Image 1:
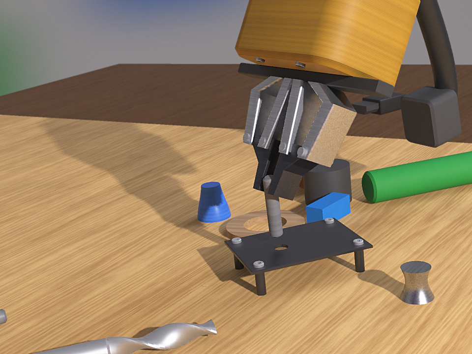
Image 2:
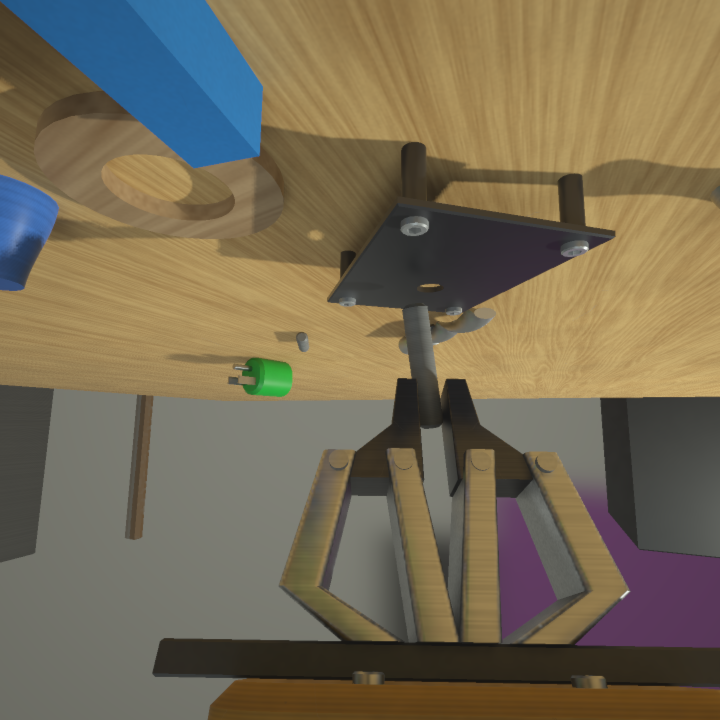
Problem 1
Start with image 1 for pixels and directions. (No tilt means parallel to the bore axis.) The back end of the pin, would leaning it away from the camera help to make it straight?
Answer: Yes

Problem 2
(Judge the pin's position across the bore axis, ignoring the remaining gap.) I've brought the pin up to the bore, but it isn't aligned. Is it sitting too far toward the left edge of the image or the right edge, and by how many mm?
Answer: The left edge, 1.7 mm

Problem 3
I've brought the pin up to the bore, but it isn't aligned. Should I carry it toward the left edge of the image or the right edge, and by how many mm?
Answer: The right edge, 1.7 mm

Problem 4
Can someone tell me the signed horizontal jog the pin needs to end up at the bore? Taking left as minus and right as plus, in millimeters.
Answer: +1.7 mm

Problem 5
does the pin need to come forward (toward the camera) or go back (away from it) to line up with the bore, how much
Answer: forward, 4.6 mm
